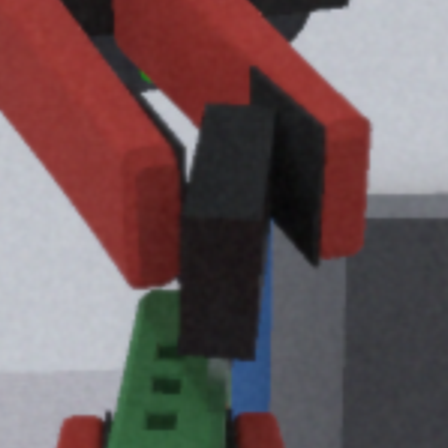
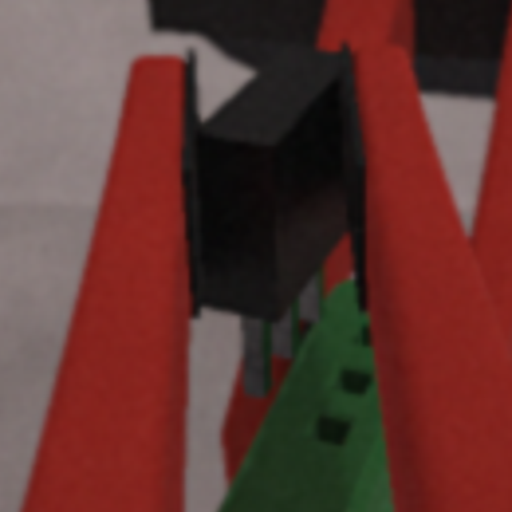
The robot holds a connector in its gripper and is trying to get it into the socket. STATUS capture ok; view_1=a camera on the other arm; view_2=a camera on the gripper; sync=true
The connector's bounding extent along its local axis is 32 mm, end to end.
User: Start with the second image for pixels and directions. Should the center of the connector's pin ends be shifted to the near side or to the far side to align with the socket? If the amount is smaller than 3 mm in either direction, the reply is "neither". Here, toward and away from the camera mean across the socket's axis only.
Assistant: neither
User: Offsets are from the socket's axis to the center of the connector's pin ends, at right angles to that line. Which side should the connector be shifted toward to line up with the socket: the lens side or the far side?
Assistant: the lens side
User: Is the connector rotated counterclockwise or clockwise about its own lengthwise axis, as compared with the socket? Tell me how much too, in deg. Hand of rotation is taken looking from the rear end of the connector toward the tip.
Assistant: clockwise, 3°
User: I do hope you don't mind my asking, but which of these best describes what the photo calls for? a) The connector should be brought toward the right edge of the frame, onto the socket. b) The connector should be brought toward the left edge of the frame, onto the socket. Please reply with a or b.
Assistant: a
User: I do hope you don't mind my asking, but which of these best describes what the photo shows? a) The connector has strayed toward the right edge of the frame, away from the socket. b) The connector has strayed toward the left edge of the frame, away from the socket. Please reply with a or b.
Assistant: b
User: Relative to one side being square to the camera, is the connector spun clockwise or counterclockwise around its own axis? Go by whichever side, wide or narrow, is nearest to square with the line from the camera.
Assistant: clockwise
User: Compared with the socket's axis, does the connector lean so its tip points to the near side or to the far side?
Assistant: near side
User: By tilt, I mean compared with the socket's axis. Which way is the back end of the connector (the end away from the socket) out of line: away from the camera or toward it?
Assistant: Away from the camera
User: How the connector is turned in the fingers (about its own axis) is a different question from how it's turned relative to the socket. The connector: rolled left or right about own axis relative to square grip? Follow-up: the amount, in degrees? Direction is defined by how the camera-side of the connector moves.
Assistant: left, 24°
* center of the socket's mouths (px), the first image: (167, 383)
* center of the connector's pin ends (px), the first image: (223, 365)
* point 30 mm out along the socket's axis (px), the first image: (160, 176)
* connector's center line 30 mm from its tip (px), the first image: (232, 168)
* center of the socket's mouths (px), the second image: (352, 378)
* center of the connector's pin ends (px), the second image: (286, 351)
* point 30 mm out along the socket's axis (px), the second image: (351, 149)
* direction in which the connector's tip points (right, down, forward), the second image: [0.03, 0.95, 0.31]
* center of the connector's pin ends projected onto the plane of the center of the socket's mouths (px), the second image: (287, 369)
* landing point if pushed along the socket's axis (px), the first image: (223, 381)
